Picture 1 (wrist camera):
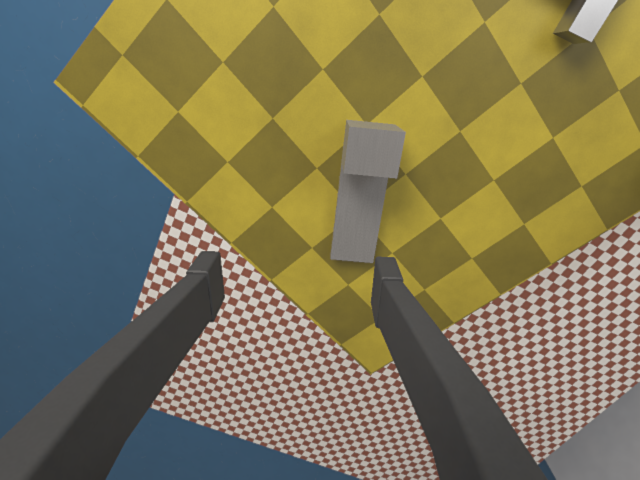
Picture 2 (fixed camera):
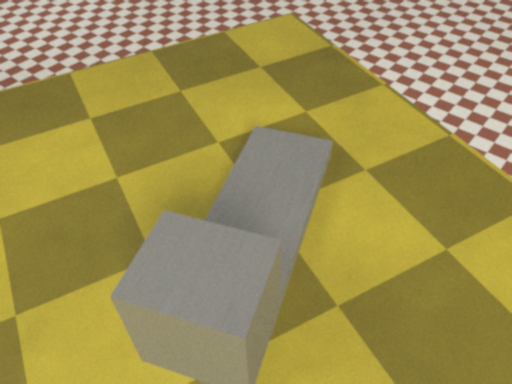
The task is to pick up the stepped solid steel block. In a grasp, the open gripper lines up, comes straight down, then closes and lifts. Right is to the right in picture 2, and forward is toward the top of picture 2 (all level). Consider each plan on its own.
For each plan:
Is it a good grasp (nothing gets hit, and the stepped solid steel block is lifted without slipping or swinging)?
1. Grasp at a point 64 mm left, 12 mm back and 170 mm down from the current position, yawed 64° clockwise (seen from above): No.
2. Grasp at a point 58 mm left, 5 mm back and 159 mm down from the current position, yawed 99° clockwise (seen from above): Yes.
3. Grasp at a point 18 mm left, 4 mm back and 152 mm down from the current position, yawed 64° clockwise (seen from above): No.
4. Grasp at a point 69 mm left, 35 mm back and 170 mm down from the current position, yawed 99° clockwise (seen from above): No.
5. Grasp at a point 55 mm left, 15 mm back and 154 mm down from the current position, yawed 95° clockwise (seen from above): Yes.
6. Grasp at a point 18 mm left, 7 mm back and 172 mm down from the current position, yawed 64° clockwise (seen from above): No.
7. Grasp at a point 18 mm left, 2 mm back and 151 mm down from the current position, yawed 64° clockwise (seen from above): No.
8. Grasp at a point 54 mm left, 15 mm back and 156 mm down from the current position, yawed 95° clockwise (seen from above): Yes.
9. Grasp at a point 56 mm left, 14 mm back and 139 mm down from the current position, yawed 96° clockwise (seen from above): No.
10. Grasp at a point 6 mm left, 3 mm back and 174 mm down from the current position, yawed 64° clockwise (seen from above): No.
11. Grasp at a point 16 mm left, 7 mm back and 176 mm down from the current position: No.
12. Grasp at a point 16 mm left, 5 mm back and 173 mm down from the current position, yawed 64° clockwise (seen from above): No.
